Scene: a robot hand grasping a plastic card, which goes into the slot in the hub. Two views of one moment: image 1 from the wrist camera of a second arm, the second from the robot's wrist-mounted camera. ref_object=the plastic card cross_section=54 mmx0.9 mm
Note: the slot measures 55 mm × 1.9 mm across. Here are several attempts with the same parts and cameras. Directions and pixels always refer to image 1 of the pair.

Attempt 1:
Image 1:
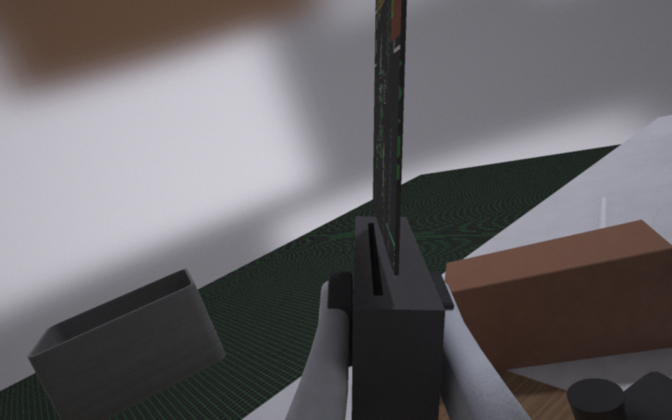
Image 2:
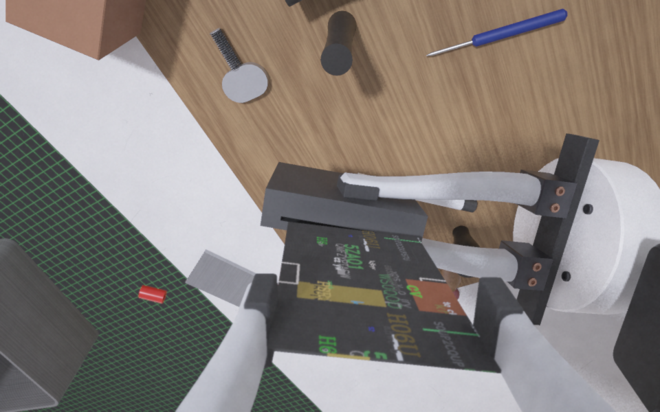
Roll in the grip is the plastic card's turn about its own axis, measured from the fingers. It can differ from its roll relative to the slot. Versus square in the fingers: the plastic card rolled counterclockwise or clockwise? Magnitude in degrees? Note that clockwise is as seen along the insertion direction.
Clockwise, 7.5°
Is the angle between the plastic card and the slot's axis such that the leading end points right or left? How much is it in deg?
Right, 0.5°
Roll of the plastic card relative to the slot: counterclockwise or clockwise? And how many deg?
Counterclockwise, 2.5°

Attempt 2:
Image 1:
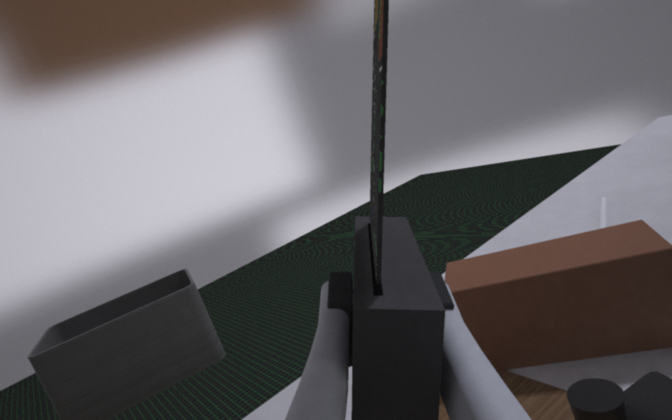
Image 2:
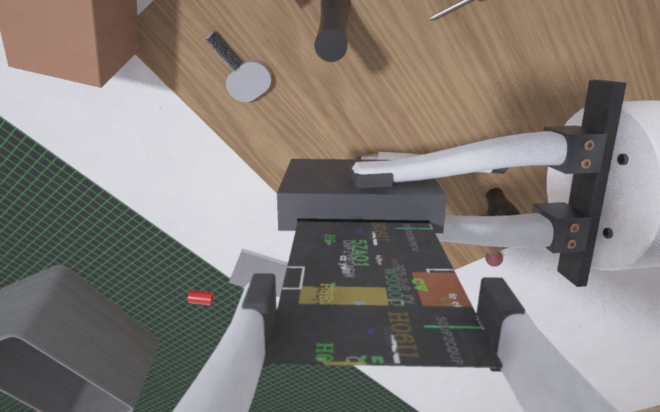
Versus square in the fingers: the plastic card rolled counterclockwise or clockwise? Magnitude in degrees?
0.0°
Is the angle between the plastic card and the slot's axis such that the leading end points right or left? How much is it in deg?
0.0°
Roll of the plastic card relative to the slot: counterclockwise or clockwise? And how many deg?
0.0°

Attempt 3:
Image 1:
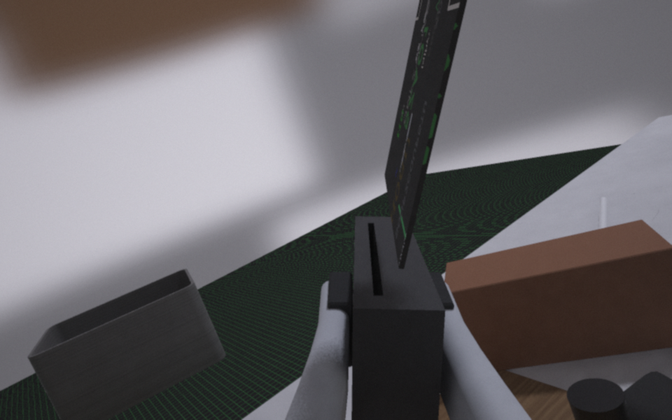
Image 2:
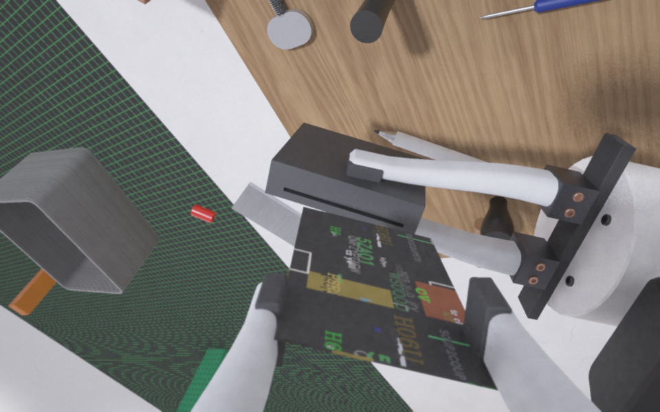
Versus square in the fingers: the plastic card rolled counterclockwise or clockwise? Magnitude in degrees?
Clockwise, 14.0°
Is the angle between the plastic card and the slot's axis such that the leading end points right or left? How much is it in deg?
Left, 9.3°
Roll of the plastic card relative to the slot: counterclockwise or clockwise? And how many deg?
Counterclockwise, 0.1°
